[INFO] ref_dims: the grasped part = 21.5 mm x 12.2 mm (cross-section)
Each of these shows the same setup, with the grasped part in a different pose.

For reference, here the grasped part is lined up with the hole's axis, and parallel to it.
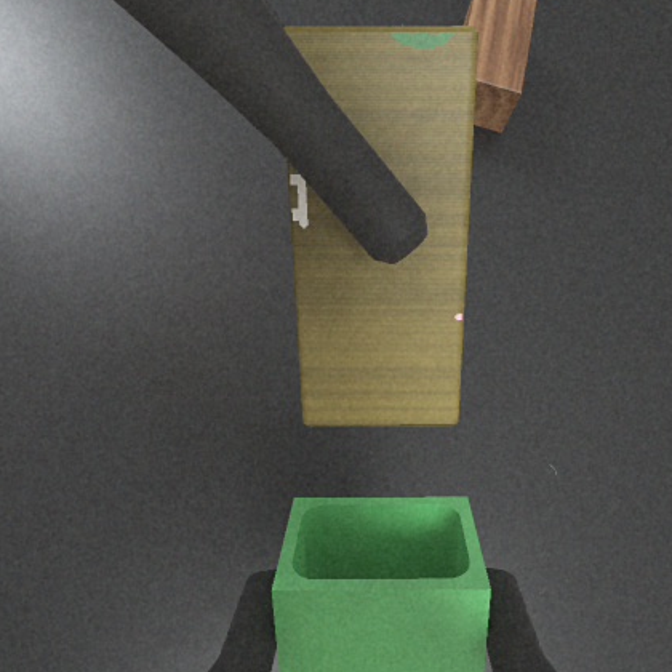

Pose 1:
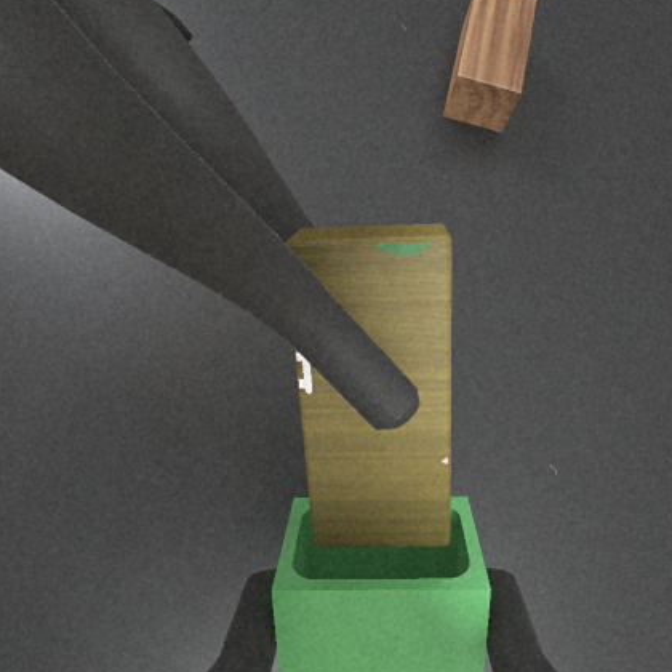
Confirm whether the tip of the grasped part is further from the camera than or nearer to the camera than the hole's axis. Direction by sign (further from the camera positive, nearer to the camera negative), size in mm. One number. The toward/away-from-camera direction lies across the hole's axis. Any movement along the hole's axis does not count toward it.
2.8
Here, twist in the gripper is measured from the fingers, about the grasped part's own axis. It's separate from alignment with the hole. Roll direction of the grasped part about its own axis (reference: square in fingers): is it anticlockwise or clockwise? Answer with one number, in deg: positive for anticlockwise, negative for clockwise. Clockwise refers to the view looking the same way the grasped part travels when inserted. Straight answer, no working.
-5
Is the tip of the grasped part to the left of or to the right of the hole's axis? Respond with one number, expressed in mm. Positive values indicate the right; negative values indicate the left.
0.4
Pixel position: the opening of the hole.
[381, 538]
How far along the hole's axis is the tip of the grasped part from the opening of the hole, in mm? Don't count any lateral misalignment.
0.6 mm

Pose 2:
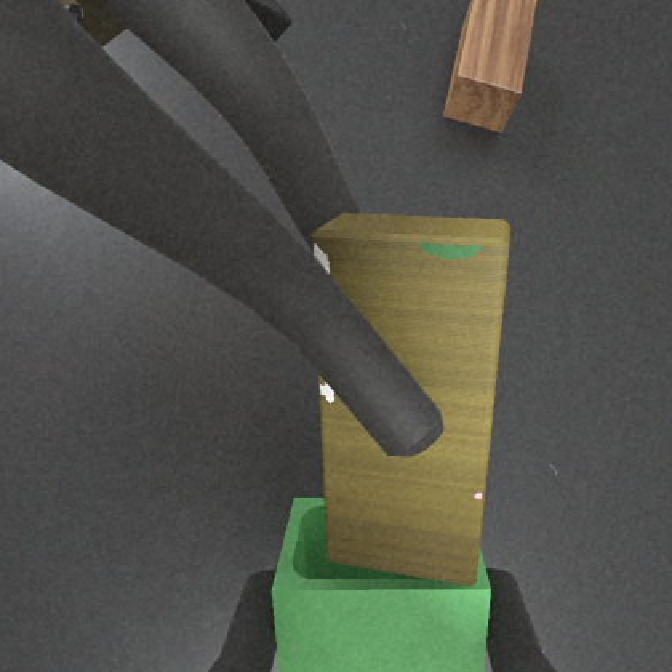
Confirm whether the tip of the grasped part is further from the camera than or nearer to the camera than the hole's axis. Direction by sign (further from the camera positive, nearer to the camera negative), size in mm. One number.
-5.3
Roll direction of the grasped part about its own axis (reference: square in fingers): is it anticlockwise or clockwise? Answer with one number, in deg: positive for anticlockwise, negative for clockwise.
0
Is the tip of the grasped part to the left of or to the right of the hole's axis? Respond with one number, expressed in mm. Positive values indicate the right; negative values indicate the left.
3.9
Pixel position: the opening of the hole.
[381, 538]
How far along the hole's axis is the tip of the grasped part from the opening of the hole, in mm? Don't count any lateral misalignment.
2.9 mm

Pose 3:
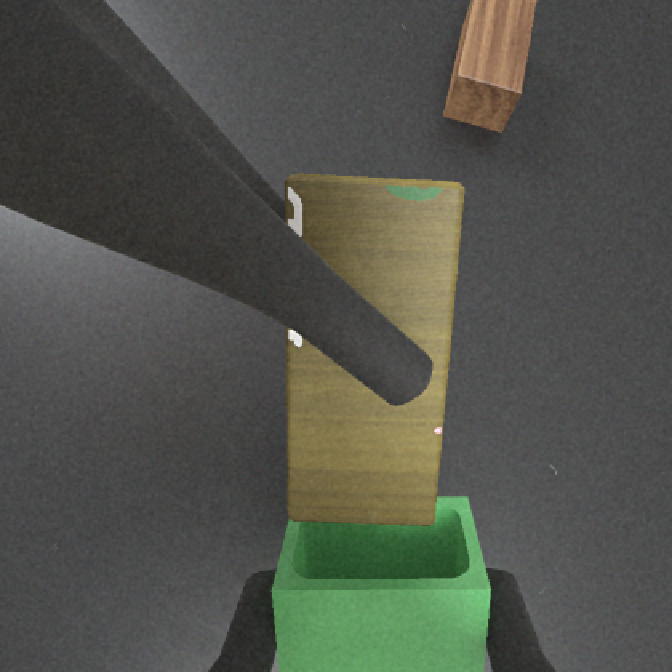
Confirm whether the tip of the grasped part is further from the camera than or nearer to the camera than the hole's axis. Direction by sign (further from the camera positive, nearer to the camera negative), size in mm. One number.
-0.8
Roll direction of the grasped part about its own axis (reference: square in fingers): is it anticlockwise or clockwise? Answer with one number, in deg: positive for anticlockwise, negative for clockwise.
-16
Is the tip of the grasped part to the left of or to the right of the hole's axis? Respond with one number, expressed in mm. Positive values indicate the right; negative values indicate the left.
-2.9
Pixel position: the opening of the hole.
[381, 538]
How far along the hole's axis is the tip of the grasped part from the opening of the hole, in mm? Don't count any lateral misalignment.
7.6 mm

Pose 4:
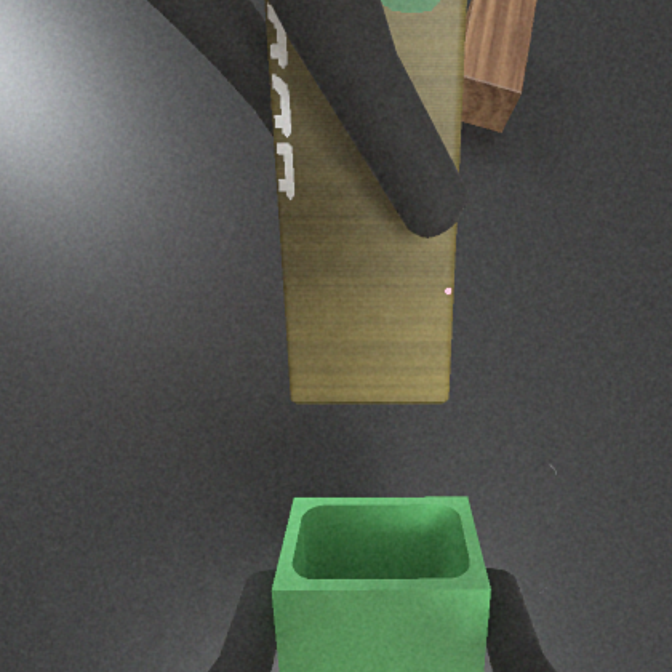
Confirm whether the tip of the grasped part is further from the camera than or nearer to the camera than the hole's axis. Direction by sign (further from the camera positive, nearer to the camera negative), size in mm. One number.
0.2
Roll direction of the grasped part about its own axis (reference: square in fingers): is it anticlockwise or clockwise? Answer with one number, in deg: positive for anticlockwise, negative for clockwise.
-28
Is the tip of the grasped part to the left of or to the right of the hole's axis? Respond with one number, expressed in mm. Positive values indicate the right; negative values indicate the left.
-1.4
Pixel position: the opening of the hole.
[381, 538]
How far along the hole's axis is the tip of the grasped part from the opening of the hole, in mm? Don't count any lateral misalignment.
26.7 mm

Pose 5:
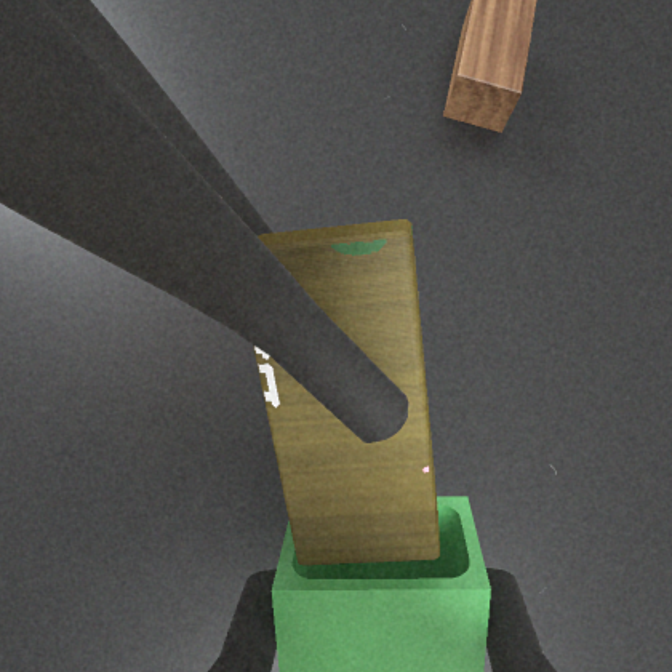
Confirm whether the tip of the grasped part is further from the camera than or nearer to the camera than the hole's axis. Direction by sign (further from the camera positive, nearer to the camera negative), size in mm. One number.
-1.5
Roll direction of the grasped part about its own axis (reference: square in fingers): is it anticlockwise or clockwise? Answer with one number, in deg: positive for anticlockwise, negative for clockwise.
-17
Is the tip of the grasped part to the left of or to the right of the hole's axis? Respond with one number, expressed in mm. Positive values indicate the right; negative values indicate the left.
-1.6
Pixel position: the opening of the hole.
[381, 538]
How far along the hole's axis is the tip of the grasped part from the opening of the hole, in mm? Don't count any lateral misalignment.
1.3 mm

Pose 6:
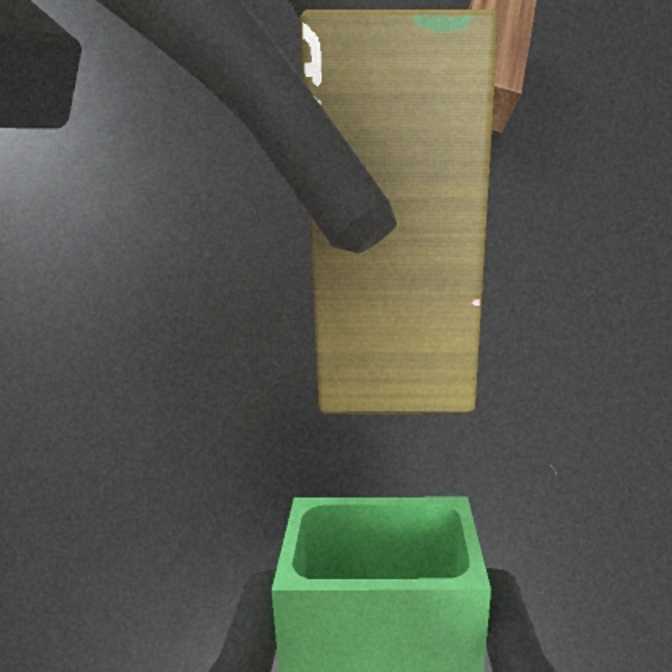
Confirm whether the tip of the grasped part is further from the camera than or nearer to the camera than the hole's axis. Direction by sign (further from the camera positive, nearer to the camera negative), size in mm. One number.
0.7
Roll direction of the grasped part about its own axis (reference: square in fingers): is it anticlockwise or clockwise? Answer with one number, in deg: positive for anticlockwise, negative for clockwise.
27
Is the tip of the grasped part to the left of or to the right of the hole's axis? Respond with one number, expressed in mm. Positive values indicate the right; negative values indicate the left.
2.3
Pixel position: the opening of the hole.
[381, 538]
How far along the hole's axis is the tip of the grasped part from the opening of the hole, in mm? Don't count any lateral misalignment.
25.0 mm

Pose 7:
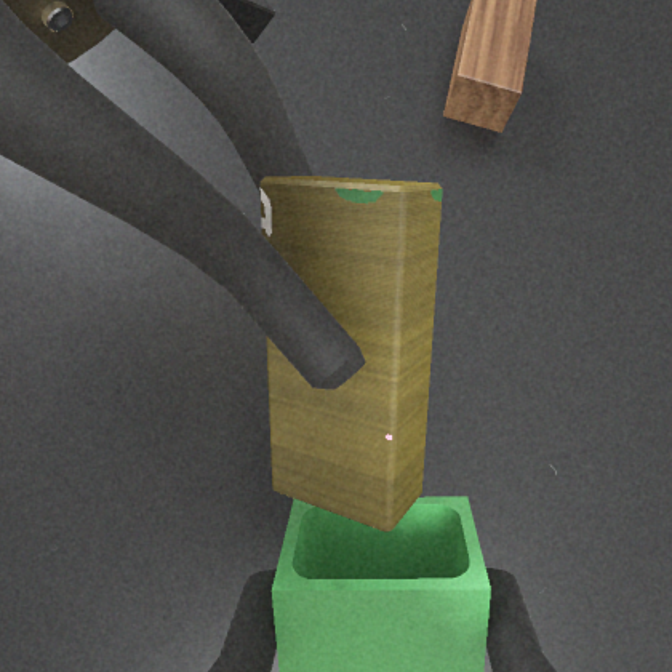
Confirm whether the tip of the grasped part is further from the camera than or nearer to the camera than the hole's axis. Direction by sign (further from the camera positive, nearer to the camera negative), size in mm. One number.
2.3
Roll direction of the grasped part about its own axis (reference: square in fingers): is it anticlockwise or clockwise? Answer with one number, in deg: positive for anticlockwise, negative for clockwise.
-12
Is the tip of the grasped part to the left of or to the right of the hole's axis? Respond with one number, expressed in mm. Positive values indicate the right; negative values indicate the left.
-5.3
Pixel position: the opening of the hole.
[381, 538]
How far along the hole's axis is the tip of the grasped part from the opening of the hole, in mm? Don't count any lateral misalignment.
7.2 mm
